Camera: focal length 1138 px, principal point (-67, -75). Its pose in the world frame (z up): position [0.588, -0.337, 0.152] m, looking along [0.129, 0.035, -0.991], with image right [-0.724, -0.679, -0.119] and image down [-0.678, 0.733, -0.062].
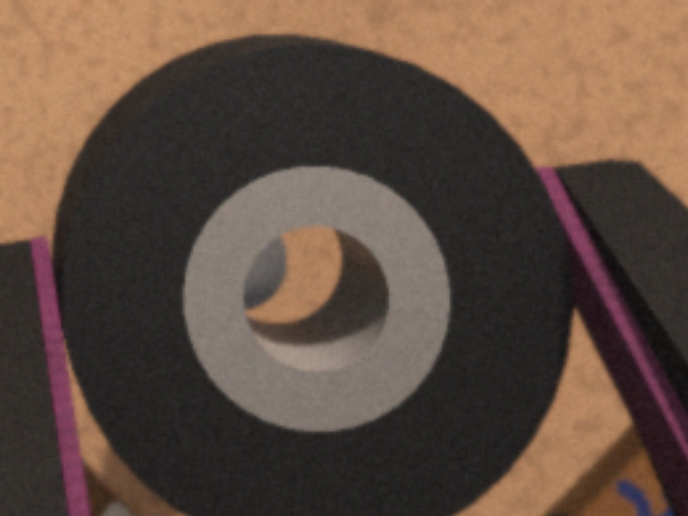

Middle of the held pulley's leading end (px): (276, 258)
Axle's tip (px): (236, 260)
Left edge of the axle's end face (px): (185, 259)
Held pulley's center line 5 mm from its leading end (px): (295, 277)
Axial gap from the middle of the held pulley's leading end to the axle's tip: 2.3 mm
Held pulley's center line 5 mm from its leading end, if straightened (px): (293, 278)
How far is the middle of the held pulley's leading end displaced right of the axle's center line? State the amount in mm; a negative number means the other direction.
+2.6
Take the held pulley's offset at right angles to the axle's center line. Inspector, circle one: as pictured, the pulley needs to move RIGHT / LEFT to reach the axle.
Left
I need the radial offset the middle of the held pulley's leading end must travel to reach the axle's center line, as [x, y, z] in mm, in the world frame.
[1.4, 2.4, 0.1]
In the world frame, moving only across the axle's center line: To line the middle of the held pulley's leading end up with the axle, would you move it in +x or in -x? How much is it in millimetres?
+x, 1.4 mm
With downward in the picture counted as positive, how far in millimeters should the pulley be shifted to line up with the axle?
+0.8 mm
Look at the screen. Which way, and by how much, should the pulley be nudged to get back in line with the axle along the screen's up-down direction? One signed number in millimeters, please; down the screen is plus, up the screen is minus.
+0.8 mm
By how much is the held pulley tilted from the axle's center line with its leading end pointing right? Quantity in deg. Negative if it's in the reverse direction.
-2
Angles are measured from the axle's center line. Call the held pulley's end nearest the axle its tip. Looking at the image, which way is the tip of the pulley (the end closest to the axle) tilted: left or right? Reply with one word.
left
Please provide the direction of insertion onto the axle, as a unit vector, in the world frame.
[0.08, 0.00, -1.00]
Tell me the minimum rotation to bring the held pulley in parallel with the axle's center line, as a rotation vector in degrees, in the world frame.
[-2, 1, 0]
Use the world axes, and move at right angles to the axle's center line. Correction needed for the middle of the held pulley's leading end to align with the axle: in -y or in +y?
+y
